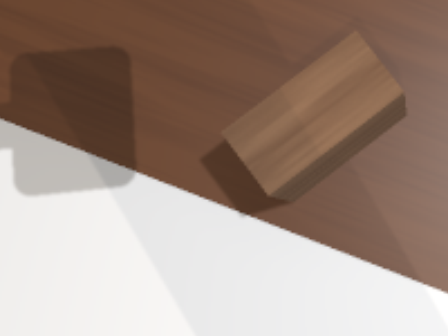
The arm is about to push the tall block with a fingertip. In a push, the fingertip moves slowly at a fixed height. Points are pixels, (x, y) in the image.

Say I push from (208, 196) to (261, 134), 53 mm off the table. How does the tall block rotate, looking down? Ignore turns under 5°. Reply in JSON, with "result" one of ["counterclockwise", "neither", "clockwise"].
{"result": "clockwise"}
